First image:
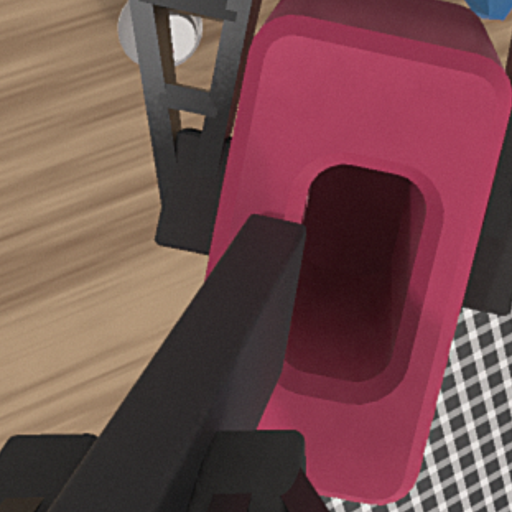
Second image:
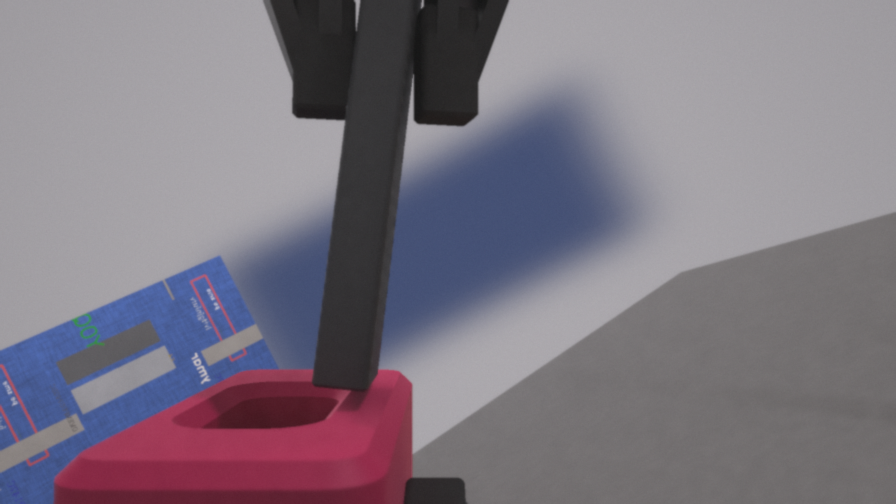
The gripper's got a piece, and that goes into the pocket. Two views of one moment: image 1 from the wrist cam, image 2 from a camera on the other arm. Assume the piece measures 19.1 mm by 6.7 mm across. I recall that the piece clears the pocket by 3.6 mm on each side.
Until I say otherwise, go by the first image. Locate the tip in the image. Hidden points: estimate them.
(266, 294)

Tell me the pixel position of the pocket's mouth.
(350, 281)

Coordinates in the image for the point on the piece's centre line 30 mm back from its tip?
(186, 442)

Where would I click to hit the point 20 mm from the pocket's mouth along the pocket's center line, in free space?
(341, 361)

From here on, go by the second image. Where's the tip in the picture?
(347, 380)

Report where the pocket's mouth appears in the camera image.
(273, 400)

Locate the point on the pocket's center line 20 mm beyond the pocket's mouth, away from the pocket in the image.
(274, 242)

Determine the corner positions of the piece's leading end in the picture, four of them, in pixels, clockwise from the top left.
(310, 386), (331, 371), (377, 376), (367, 392)

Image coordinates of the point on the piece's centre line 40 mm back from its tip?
(383, 83)

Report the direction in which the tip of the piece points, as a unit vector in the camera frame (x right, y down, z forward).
[-0.11, 0.99, -0.09]

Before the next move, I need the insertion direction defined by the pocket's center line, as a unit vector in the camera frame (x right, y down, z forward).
[0.00, 1.00, -0.03]

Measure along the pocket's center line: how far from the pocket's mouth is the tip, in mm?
2.1 mm

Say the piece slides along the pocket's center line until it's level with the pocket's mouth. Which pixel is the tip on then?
(347, 396)

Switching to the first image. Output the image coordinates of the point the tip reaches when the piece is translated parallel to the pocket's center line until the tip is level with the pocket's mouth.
(268, 287)

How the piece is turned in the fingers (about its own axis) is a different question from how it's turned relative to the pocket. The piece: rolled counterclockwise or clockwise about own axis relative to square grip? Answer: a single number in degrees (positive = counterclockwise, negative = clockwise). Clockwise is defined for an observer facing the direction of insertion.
-12

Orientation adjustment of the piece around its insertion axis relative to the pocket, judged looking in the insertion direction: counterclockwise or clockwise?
clockwise

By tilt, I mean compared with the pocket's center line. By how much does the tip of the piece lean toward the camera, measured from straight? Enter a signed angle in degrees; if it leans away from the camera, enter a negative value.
3°

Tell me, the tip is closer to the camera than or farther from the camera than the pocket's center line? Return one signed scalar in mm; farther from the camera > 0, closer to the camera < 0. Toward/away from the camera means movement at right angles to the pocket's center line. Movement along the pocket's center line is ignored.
2.5

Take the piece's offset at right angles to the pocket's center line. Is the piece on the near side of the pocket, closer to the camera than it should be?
No

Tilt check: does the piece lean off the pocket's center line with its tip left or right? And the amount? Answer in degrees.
right, 6°

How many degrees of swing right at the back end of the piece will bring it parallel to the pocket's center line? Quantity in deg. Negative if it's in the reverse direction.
6

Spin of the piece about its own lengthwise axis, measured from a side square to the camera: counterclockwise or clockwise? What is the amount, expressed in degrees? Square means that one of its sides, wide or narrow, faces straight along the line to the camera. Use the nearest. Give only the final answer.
counterclockwise, 17°

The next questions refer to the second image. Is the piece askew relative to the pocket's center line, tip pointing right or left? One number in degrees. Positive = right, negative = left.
-7
